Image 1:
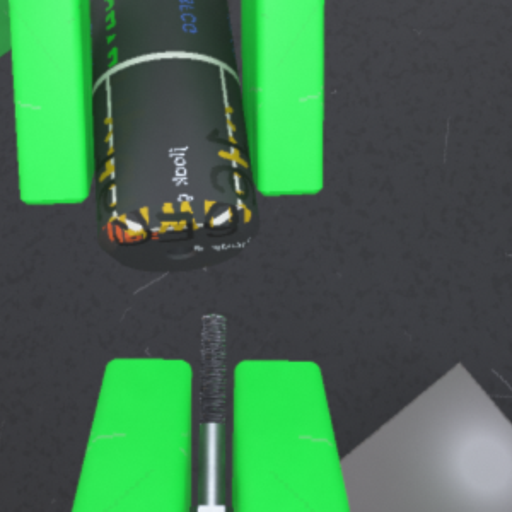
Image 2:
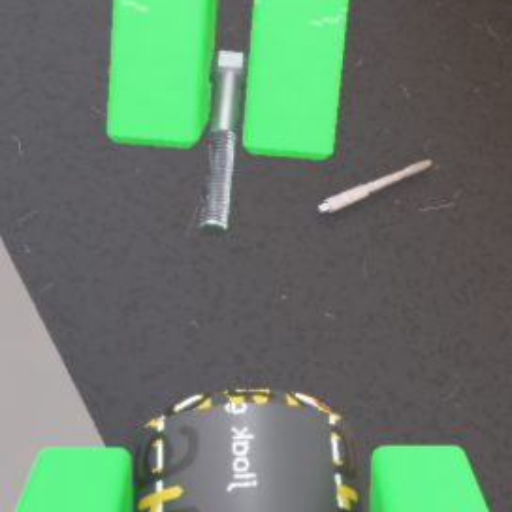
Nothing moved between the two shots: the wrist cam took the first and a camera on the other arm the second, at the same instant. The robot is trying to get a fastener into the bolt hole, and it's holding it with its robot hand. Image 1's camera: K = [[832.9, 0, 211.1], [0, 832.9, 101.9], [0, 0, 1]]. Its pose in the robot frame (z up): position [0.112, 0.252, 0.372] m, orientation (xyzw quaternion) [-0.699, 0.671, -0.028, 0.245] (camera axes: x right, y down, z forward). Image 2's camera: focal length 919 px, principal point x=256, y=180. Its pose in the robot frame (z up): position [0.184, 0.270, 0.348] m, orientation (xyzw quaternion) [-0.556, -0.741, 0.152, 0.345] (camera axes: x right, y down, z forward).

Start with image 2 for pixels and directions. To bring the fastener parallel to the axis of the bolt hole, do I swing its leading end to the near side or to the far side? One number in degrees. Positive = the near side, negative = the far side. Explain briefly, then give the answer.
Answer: Leading end at x=212, y=229
20 mm back along its center line: x=229, y=81
If it were straight, that would be at x=208, y=80
The difference has a component of 0.5 px to the far side
At about 5.63 px/mm, that's 0.5 / 5.63 = 0.1 mm
Its tail end leans asin(0.1 / 20) = 0° that way
Final answer: 0

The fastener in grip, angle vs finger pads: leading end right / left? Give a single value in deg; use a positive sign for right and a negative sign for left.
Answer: 0

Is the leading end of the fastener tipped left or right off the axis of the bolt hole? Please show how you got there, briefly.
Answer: Leading end at x=212, y=229
20 mm back along its center line: x=229, y=81
If it were straight, that would be at x=208, y=80
The difference has a component of 20.9 px right
At about 8.68 px/mm, that's 20.9 / 8.68 = 2.4 mm
Its tail end leans asin(2.4 / 20) = 7° that way, so its leading end points left
Final answer: Left

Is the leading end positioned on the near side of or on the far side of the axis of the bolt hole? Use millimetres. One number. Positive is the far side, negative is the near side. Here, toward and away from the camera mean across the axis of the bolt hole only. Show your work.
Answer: Image 2: leading end at x=212, y=229, bolt hole at x=243, y=427
Image 1: leading end at x=213, y=318, bolt hole at x=180, y=253
Let g be the gap along the axis, d the offset away from image 2's camera, and s the offset to the right in image 2
s ≈ -2.4 mm
In image 2 it looks 19.8 mm out along the axis: 0.95 g - 0.32 d = 19.8
In image 1 it looks 7.9 mm out along the axis: 0.94 g + 0.35 d - 0.01 s = 7.9
Solving: g = 14.9 mm, d = -17.6 mm
Final answer: -17.6
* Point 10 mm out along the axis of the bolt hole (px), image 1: x=187, y=321
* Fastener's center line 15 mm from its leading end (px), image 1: x=212, y=454
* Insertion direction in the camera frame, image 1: [-0.11, -0.86, 0.51]
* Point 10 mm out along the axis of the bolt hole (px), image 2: x=239, y=343
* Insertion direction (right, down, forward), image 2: [0.05, 0.83, -0.56]
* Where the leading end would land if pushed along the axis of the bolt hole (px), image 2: x=216, y=366
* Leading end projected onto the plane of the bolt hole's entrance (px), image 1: x=200, y=202
